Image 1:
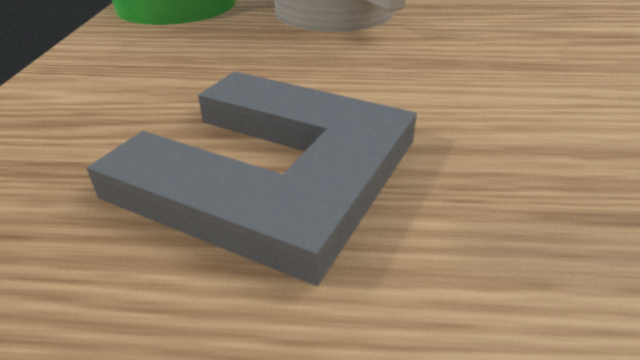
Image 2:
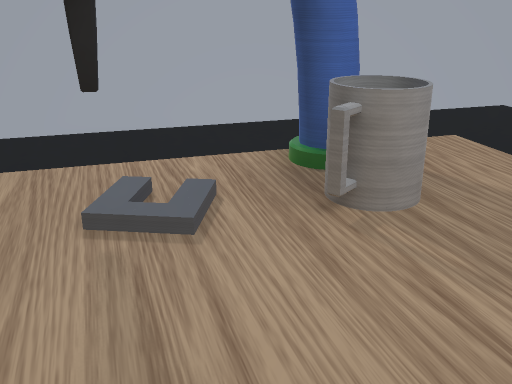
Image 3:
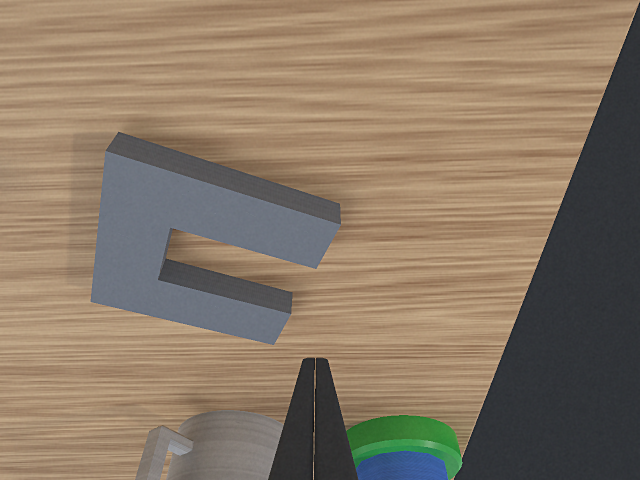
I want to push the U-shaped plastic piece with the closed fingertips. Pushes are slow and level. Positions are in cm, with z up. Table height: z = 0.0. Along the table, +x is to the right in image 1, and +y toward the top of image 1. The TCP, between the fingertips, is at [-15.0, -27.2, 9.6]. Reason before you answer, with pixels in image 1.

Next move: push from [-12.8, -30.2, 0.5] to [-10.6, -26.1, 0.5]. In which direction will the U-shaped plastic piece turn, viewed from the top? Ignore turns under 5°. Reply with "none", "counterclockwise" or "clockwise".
Center of mass: [276, 156]
Path: [129, 303] to [228, 206]
Looking along the push, its line passes 0.1 cm left of the center of mass.
That leaves almost no lever to turn it.
Answer: none
